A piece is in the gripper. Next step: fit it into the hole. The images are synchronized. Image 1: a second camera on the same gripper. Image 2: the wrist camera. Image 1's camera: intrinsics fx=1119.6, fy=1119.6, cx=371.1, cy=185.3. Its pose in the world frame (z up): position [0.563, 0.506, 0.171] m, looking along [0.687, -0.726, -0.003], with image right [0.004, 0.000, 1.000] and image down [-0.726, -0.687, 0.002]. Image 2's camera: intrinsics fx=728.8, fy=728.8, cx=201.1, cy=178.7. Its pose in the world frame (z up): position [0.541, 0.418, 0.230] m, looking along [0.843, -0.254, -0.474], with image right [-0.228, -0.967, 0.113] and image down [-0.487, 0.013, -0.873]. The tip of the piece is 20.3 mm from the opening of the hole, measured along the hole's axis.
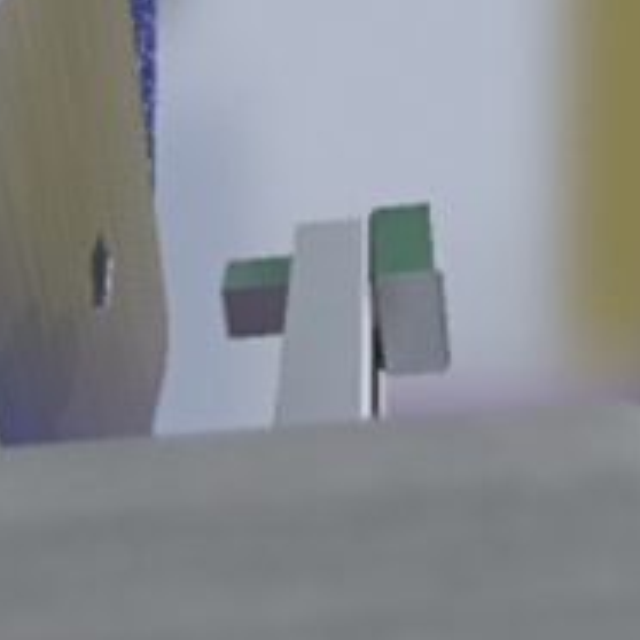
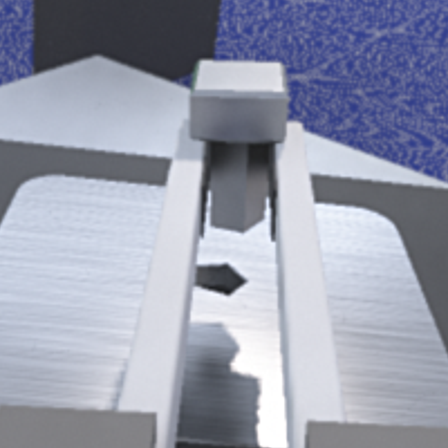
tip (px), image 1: x=228, y=304
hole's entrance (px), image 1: x=101, y=273
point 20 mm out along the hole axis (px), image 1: x=230, y=273
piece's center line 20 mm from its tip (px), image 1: x=360, y=292
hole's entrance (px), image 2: x=219, y=277
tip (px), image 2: x=235, y=219
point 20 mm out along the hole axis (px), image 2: x=230, y=204
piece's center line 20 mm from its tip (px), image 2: x=237, y=134
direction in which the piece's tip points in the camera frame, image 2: [-0.01, 0.88, 0.47]
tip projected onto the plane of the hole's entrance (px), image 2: x=223, y=295
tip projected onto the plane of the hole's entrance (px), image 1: x=93, y=303

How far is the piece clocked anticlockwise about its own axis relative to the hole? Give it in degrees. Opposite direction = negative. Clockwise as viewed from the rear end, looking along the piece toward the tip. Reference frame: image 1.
-3

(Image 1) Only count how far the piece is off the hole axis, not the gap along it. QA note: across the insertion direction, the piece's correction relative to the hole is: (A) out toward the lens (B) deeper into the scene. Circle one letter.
B

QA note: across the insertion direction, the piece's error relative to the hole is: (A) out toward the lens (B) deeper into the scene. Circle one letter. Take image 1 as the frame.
A

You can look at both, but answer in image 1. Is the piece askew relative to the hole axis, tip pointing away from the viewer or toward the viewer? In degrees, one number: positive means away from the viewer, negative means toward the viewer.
3

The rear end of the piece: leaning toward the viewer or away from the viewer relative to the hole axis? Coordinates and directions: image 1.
toward

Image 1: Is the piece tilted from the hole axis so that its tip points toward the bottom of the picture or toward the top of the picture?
down

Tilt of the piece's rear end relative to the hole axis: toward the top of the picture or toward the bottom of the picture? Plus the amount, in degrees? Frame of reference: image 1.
5° up
